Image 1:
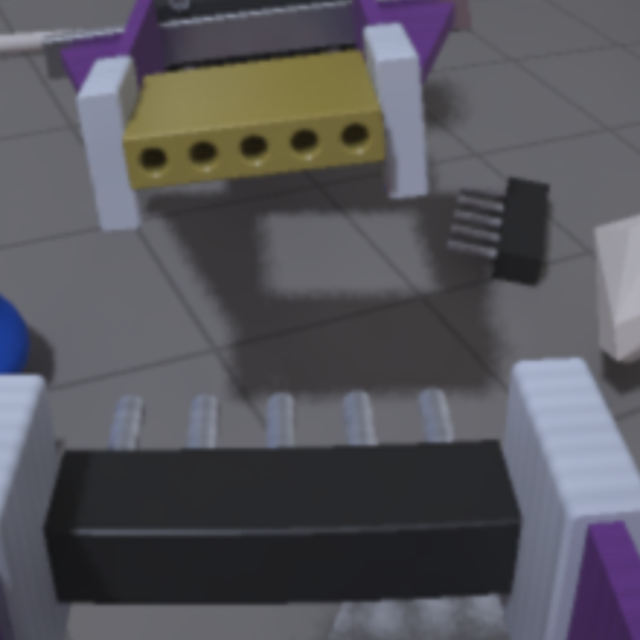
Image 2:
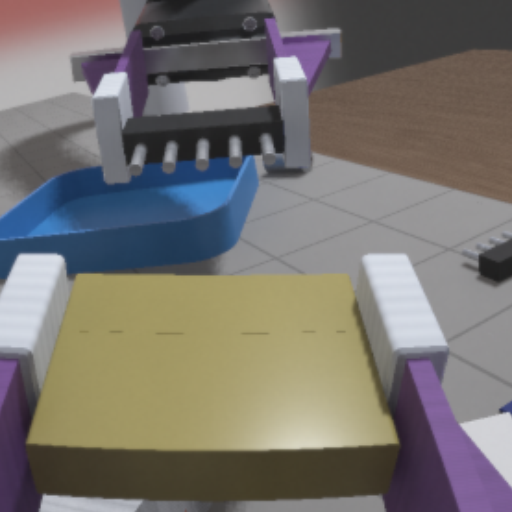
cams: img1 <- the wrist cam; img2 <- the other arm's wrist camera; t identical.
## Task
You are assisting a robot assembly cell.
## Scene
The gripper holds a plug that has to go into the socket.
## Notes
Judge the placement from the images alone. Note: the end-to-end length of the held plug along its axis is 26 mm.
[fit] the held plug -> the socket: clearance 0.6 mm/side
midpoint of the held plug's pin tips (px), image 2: (202, 164)
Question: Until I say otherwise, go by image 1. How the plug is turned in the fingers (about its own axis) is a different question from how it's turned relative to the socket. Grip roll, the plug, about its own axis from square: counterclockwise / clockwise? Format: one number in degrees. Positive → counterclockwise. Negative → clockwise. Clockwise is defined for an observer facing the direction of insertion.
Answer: 0.0
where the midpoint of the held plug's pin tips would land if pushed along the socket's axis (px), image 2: (196, 329)
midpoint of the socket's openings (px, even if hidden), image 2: (212, 298)
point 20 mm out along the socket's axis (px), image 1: (253, 199)
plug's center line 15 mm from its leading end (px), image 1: (282, 493)
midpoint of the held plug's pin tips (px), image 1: (281, 405)
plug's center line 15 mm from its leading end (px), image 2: (203, 141)
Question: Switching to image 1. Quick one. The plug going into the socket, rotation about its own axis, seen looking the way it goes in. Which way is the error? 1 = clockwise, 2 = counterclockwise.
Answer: 1
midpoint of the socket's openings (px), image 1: (254, 150)
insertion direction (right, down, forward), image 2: [0.00, 0.39, -0.92]
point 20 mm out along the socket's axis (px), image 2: (212, 233)
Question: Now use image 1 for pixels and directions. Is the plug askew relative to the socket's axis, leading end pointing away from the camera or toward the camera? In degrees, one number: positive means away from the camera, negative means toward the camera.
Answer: -0.4
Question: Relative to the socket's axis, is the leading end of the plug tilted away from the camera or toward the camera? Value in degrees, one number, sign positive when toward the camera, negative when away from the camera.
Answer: 0.4
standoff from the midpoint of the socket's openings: 6.34 cm
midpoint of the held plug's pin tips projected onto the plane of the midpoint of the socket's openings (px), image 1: (274, 183)
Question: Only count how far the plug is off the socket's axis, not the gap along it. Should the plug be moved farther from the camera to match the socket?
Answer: No
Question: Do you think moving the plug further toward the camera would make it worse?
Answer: No
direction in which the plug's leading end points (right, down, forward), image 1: [0.01, -0.39, 0.92]
